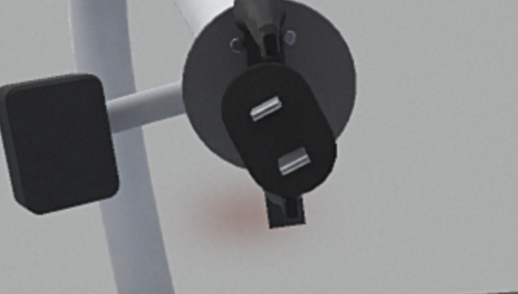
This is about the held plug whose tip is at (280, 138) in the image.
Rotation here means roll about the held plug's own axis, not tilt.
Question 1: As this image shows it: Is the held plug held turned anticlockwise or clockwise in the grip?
anticlockwise
